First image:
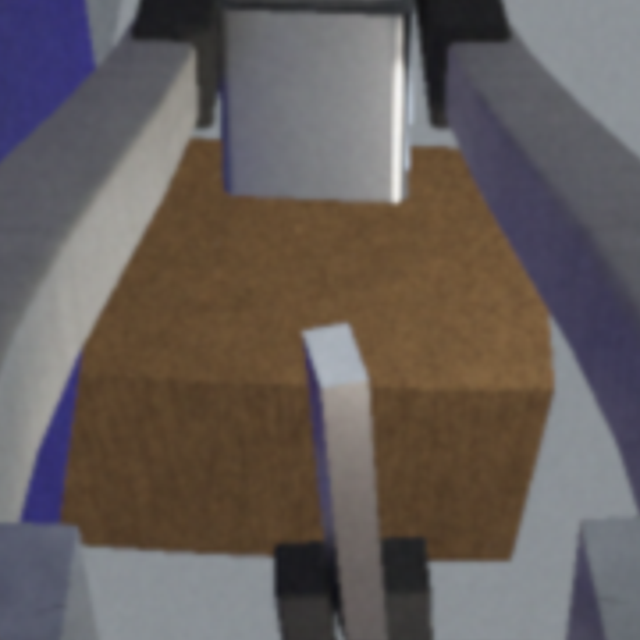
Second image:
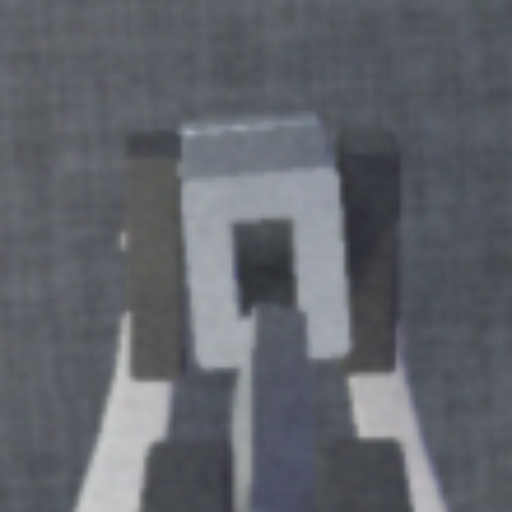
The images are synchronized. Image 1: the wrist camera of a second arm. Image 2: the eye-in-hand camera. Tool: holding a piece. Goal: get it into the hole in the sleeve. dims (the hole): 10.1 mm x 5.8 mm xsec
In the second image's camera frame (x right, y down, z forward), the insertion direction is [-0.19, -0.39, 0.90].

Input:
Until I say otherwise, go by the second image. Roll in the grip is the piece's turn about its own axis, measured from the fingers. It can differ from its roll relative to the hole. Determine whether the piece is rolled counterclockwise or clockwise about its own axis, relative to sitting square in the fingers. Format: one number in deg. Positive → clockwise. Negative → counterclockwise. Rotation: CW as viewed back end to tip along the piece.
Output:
12
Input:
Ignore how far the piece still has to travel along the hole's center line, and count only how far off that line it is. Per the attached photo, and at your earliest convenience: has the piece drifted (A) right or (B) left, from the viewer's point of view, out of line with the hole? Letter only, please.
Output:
B
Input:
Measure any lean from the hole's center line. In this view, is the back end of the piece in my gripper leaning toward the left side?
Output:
Yes
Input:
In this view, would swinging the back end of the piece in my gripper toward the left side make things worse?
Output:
Yes
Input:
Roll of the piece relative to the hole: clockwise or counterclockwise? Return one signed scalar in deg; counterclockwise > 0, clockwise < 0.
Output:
-16
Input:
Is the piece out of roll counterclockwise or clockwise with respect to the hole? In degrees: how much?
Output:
16° clockwise
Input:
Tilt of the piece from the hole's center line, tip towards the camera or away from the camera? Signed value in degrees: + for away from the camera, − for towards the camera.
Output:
2
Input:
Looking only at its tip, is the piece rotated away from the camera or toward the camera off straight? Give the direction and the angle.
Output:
Away from the camera, 2°
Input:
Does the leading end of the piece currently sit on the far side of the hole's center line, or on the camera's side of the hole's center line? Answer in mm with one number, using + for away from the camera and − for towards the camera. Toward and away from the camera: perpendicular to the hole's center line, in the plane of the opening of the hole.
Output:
-1.3
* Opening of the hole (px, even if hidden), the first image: [322, 137]
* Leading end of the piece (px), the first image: [334, 355]
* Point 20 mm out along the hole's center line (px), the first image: [324, 315]
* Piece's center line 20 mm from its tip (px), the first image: [346, 493]
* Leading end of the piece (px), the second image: [270, 354]
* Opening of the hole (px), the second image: [266, 269]
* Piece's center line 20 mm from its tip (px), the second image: [270, 444]
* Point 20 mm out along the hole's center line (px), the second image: [277, 342]
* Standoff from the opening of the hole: 25.9 mm
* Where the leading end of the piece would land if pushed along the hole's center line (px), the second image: [257, 258]
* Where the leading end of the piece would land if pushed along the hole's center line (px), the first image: [332, 130]
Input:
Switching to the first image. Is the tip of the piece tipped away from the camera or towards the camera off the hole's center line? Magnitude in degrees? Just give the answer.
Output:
1° towards
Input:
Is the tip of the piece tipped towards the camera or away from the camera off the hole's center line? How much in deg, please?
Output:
1° towards
